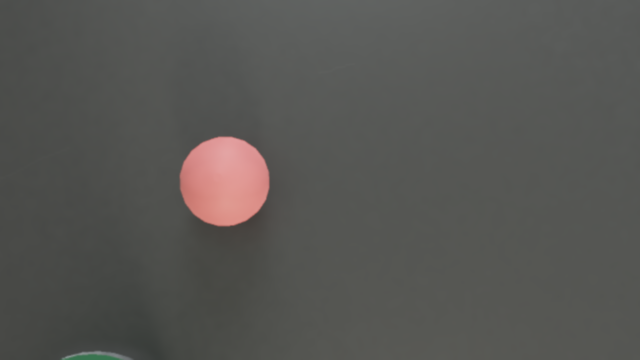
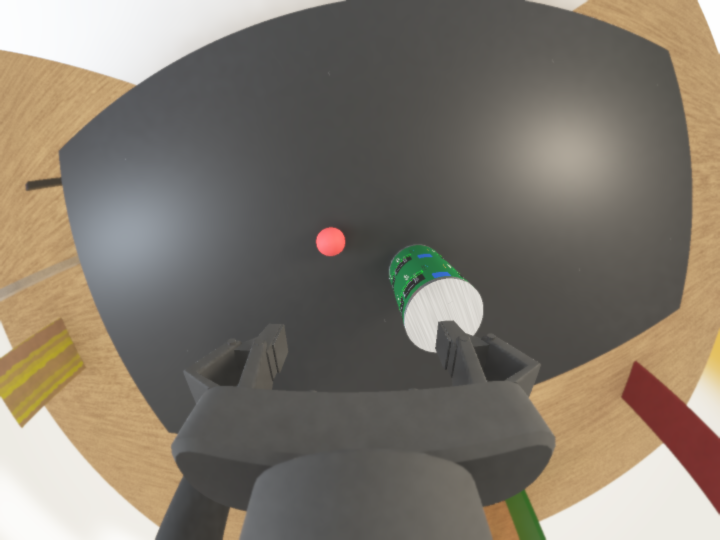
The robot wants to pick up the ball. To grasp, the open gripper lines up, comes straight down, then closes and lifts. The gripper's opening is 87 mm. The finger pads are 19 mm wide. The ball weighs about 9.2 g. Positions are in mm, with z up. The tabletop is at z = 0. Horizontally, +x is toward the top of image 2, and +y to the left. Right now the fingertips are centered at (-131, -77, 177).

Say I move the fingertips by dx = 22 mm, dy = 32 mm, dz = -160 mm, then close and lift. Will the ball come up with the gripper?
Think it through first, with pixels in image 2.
Open fingertips: (291, 243) and (370, 241)
Their height above the table: 18 mm
Way in: clear.
The fingers overlap it by 13 mm from their tips.
Width at the pads: 30 mm
Once gripped, the pads press on it about 10° from head-on.
Weight: about 9.2 g
Center of mass: (330, 241), 0 mm horizontally from the middle of where it's gripped
The pads can hold that.
Answer: Yes.
